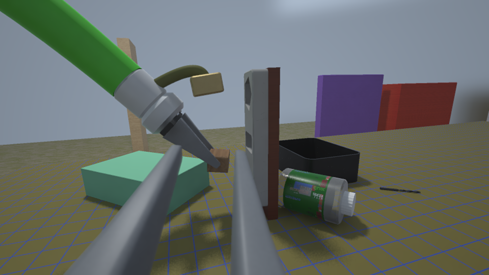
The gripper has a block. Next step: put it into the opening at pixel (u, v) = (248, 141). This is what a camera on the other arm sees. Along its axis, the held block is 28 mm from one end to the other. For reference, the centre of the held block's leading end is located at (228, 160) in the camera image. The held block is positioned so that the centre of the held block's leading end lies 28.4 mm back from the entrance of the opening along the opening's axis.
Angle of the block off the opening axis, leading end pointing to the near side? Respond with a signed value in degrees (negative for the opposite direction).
8.2
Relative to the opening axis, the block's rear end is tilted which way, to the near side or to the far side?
Far side
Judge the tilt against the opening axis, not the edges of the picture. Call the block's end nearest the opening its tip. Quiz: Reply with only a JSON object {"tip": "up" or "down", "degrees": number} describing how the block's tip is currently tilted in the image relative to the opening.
{"tip": "down", "degrees": 6.8}
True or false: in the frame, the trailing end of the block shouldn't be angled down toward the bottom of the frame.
False
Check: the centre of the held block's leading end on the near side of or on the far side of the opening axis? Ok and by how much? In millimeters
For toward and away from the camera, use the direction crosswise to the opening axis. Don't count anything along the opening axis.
Hard to tell from this view: probably between 6 mm to the near side and 22 mm to the far side. I'd look again from closer, or from another side.
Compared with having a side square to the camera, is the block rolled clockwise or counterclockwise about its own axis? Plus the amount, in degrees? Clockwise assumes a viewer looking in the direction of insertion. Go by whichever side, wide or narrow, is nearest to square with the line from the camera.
Clockwise, 19.1°
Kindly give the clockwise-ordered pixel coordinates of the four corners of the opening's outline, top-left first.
(245, 130), (251, 135), (252, 154), (245, 146)
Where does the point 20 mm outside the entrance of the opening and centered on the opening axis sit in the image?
(234, 142)
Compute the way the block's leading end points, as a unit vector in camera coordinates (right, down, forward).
[1.00, 0.05, 0.00]
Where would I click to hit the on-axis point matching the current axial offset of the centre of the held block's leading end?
(228, 143)
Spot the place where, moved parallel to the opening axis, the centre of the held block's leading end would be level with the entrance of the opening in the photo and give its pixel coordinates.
(248, 159)
